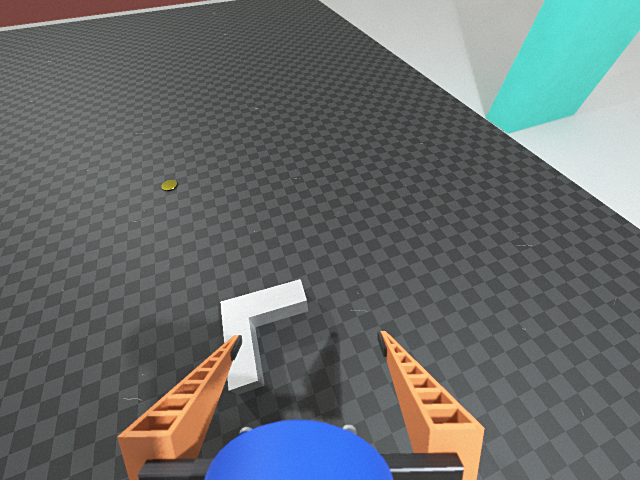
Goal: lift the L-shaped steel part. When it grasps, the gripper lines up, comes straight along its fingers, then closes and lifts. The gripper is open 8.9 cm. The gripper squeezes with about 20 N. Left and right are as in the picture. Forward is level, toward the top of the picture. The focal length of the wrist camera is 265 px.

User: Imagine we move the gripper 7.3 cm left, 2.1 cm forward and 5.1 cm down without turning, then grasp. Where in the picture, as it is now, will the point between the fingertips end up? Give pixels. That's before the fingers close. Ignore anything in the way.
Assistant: (229, 329)

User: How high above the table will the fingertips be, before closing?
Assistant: 1.6 cm

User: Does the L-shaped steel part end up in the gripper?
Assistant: Yes.

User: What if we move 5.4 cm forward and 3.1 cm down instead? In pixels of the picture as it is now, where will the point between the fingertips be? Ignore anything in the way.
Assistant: (313, 284)

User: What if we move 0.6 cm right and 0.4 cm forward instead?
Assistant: (318, 330)

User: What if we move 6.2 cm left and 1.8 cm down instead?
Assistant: (225, 344)

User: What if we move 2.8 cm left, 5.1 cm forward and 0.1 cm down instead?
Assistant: (275, 270)
